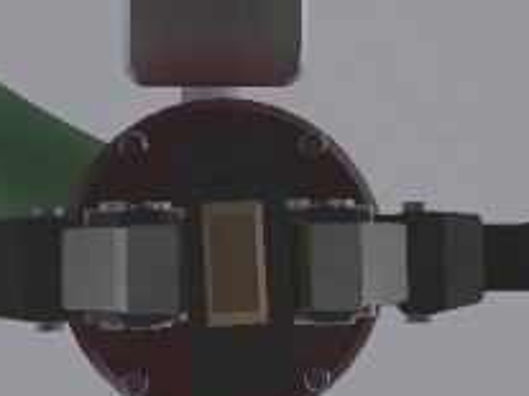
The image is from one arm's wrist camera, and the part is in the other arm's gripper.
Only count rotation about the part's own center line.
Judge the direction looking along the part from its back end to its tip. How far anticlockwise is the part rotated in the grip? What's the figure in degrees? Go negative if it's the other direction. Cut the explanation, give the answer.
-2.4
